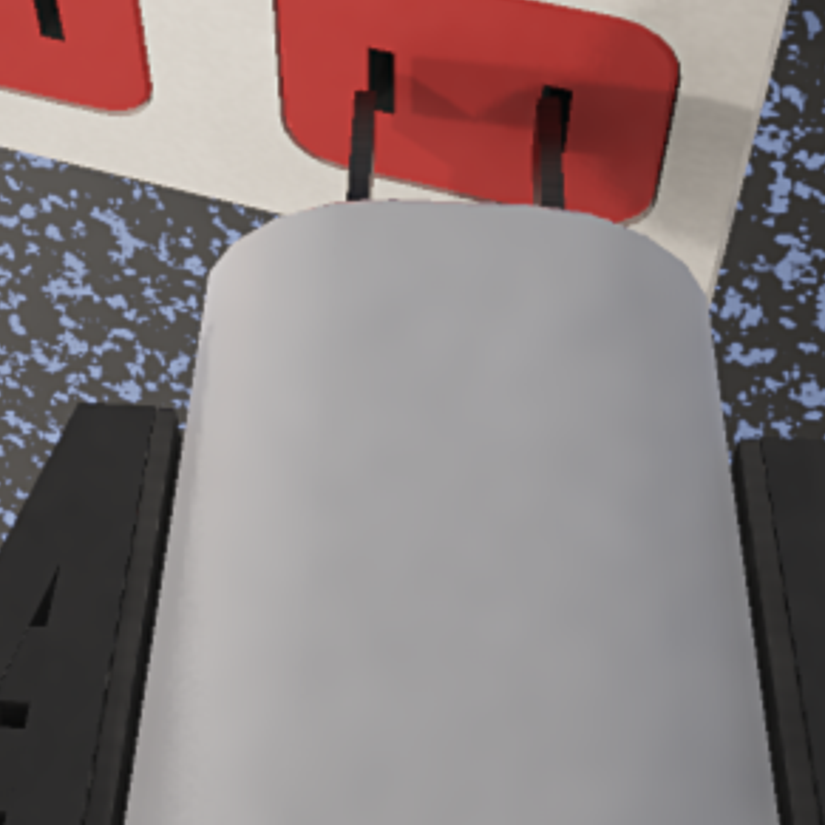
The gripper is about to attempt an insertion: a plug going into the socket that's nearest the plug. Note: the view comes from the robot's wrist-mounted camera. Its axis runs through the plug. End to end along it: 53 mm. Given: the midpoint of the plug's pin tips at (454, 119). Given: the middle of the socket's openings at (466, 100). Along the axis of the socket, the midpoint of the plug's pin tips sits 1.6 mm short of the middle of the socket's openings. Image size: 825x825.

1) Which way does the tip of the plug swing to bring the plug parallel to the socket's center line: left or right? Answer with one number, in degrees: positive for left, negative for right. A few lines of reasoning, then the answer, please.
Tip at (454, 119)
30 mm back along its center line: (450, 544)
If it were straight, that would be at (331, 524)
The difference has a component of 119.5 px right
At about 18.09 px/mm, that's 119.5 / 18.09 = 6.6 mm
Its tail end leans asin(6.6 / 30) = 13° that way, so its tip points left
Answer: -13
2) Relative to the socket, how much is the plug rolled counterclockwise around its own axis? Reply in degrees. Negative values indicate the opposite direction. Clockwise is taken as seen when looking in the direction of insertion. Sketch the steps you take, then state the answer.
Across its tip, its midline runs from (355, 115) to (555, 123)
Matched to the socket, that would run from (355, 115) to (555, 123)
So it's rolled about 0°
Answer: 0
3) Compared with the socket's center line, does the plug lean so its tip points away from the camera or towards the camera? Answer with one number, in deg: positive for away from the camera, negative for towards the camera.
2
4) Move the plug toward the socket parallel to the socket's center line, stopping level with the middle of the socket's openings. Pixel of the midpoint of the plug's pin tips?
(460, 101)
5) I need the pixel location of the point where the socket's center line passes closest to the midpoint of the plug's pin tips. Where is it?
(461, 117)
